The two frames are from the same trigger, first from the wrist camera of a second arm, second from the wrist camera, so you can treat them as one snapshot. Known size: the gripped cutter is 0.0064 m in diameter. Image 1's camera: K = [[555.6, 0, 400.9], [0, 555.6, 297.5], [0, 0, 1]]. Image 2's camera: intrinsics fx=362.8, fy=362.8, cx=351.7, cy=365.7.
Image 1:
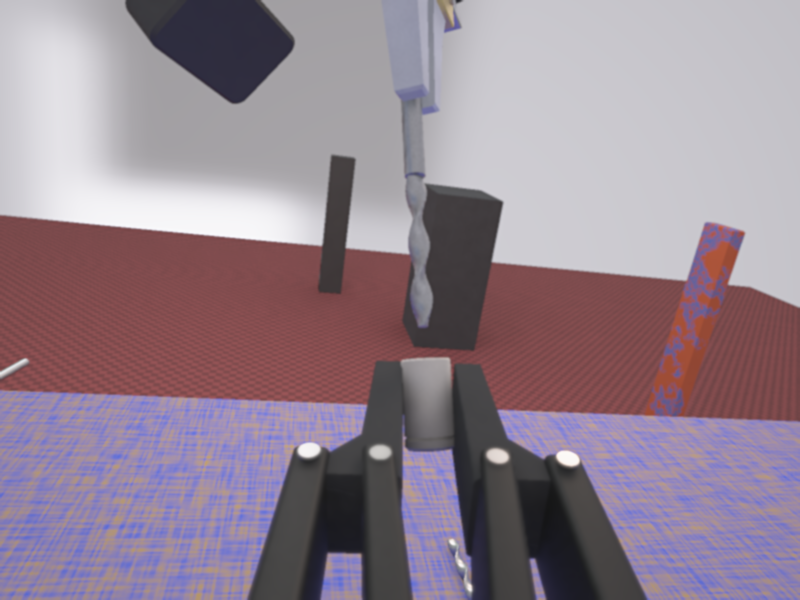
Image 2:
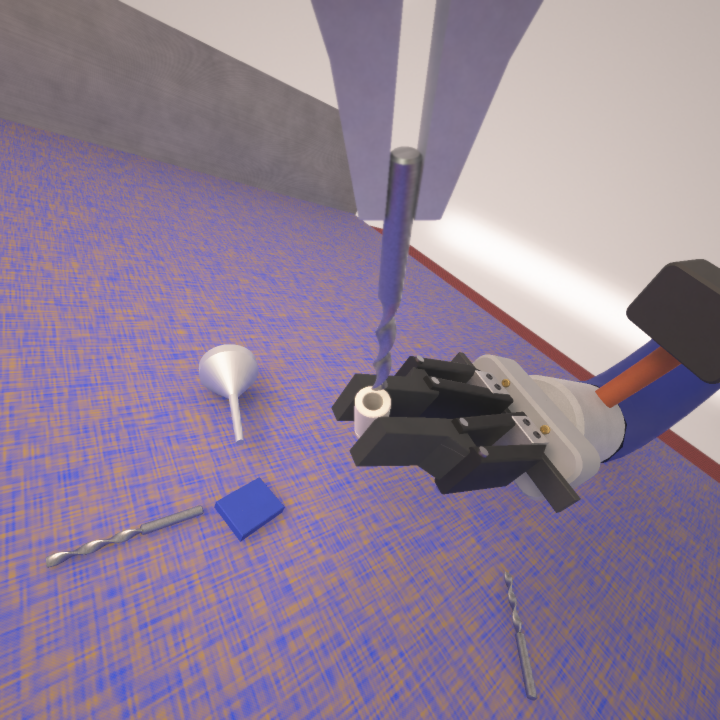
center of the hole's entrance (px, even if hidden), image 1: (425, 359)
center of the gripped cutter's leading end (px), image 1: (423, 326)
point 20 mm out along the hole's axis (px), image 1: (421, 290)
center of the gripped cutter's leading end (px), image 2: (379, 387)
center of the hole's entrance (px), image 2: (373, 401)
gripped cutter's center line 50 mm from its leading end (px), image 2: (391, 281)
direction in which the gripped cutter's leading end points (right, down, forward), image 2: [0.00, 0.59, 0.81]
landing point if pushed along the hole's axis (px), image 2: (377, 400)
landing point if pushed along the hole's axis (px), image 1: (424, 359)
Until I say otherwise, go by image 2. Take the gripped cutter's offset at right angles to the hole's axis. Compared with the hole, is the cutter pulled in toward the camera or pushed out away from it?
Pushed out
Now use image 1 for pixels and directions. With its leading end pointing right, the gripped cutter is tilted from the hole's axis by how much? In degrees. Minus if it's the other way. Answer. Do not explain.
0
